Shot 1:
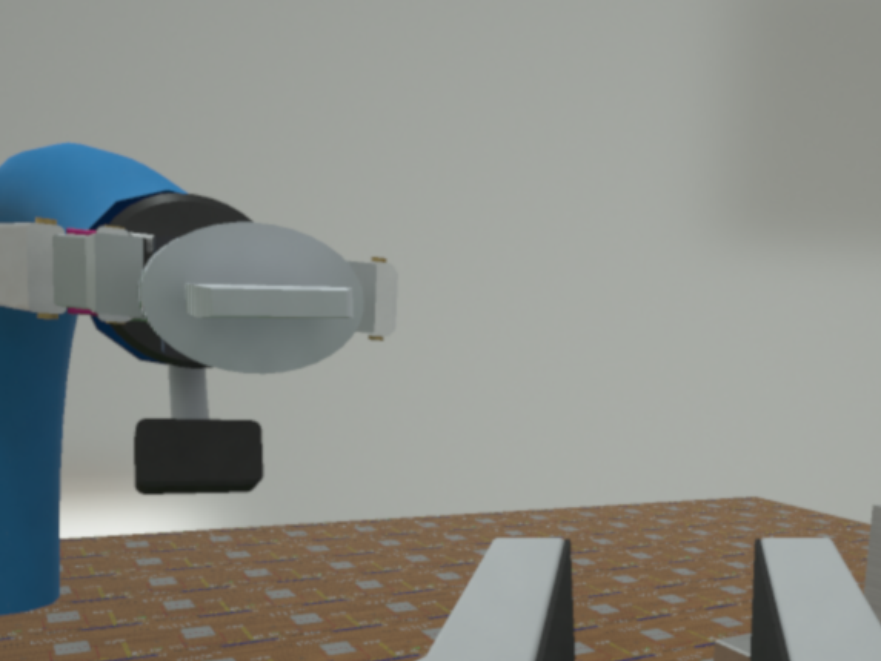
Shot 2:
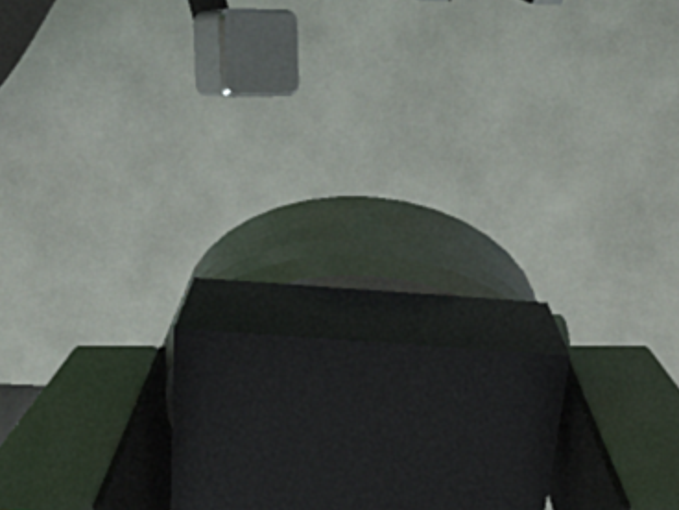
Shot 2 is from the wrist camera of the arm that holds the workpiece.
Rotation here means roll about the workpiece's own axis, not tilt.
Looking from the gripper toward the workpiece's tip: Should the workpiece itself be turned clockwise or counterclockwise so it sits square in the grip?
counterclockwise

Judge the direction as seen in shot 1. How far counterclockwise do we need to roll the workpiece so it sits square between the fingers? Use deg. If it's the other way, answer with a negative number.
-4.4

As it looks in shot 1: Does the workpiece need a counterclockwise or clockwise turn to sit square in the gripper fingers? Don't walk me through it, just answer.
clockwise

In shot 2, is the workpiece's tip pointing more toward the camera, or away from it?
away

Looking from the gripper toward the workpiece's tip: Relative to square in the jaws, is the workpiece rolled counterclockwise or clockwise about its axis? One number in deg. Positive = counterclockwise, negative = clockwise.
-4.4
